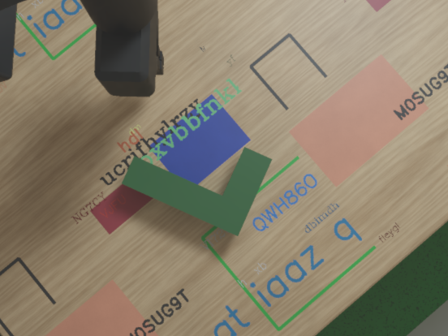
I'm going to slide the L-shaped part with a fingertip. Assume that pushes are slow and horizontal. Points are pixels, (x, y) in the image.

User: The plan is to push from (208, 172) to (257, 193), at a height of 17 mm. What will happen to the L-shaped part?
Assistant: It slides, and turns clockwise by about 15° (seen from above).
